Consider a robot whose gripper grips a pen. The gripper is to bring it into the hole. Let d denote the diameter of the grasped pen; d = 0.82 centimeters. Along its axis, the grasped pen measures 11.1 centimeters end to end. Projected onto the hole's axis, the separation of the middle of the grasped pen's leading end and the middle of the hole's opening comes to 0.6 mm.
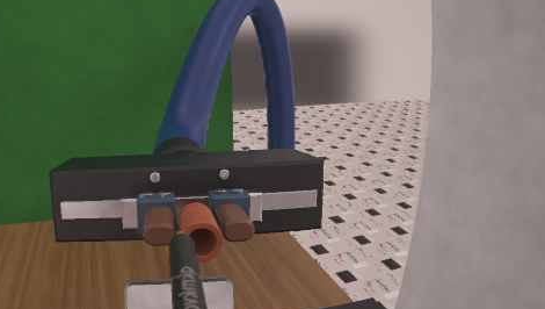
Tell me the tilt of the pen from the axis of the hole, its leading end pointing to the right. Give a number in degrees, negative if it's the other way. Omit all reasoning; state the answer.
1

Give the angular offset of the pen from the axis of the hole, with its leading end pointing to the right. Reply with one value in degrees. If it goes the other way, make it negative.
1

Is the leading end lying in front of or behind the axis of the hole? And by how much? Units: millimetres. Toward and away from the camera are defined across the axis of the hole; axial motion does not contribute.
in front, 6.7 mm

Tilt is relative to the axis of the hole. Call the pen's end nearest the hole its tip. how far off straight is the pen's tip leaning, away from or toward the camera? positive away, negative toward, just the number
-3°
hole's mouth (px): [201, 242]
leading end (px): [180, 230]
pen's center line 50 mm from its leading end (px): [188, 301]
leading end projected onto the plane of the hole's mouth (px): [180, 229]
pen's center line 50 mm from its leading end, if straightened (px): [189, 292]
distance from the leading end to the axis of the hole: 9.5 mm
